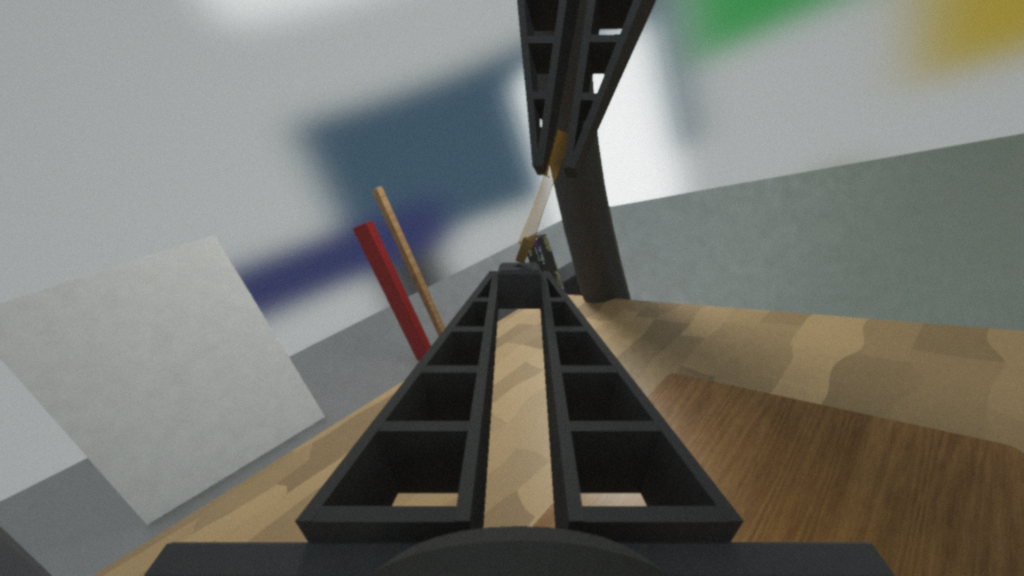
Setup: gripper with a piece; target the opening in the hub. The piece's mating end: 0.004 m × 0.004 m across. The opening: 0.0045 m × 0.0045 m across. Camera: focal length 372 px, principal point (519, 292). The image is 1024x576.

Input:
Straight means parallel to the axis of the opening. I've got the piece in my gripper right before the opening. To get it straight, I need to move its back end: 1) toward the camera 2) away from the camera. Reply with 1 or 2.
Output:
2
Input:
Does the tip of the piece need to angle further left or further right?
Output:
Further right
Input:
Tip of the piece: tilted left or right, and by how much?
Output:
Left by 19°
